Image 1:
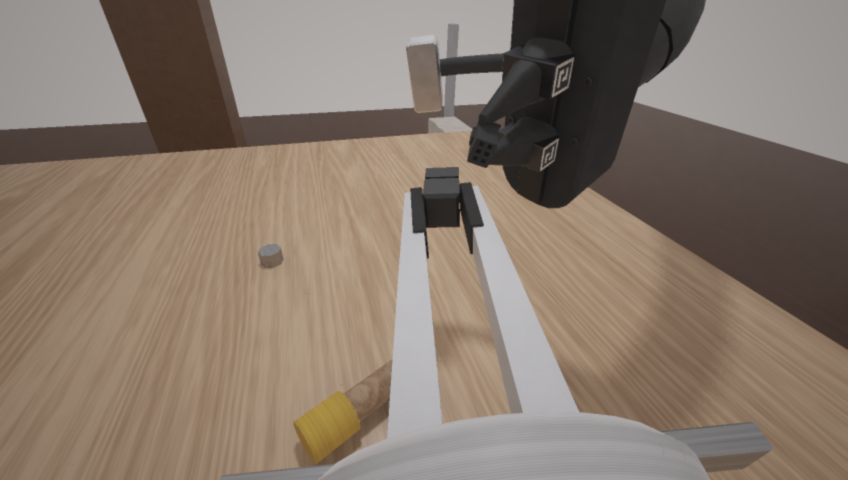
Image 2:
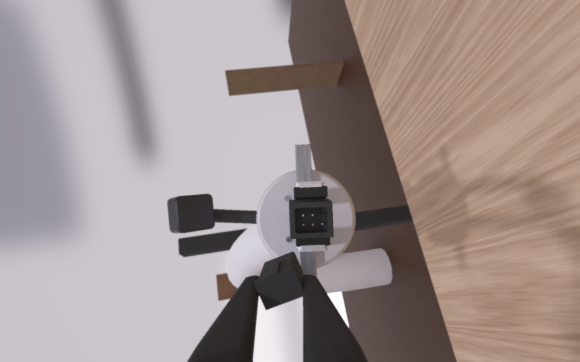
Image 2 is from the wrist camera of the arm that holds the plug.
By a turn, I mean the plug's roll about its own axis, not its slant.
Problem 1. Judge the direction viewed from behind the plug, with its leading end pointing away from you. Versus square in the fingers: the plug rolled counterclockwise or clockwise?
counterclockwise
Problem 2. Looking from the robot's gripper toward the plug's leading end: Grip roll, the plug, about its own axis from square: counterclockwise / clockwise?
counterclockwise
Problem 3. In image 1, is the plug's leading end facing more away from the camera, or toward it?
toward
